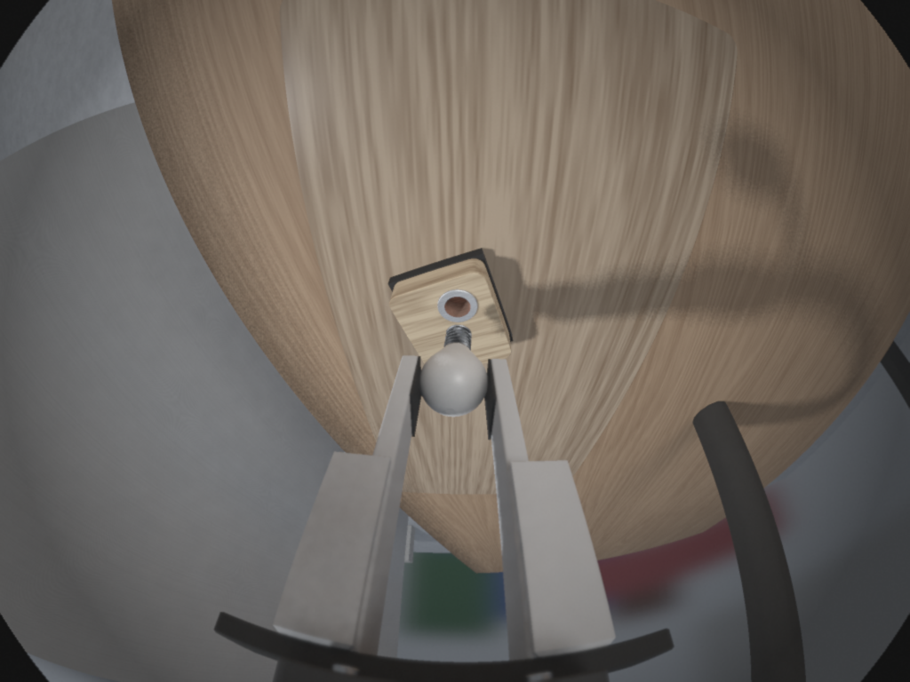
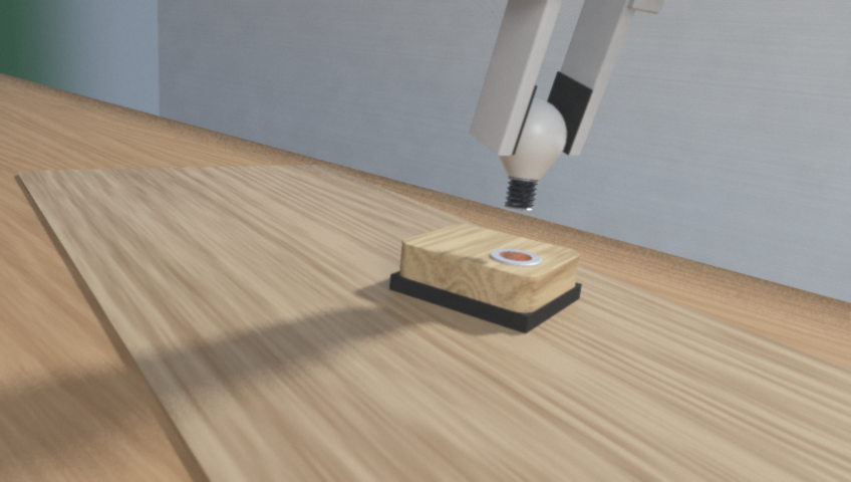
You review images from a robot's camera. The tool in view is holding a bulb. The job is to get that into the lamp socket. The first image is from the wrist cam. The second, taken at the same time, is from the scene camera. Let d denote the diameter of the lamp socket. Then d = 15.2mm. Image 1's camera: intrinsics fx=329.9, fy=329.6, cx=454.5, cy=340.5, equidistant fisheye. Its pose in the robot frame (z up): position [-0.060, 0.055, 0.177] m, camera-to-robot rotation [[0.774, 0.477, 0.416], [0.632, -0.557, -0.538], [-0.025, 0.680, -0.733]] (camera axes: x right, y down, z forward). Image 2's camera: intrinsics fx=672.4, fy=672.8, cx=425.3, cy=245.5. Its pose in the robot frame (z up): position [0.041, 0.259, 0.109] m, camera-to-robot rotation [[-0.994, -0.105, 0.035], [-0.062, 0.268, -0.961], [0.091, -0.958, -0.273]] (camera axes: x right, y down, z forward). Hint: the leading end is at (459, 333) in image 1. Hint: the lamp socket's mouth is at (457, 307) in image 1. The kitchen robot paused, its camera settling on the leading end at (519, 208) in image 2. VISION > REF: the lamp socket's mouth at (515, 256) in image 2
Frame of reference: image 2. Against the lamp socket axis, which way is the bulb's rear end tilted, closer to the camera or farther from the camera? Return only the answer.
Farther

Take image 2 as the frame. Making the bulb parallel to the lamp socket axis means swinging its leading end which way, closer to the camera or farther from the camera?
Farther

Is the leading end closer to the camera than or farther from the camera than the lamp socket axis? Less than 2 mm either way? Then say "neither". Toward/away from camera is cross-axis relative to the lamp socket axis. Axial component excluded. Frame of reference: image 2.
neither
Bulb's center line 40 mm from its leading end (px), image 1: (452, 396)
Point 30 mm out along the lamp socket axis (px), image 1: (456, 342)
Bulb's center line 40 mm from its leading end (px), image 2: (531, 117)
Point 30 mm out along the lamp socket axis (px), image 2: (524, 191)
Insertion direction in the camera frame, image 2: [-0.09, 0.96, 0.27]
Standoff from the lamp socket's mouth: 22.1 mm
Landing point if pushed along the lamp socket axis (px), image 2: (512, 256)
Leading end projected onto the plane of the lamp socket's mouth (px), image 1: (459, 308)
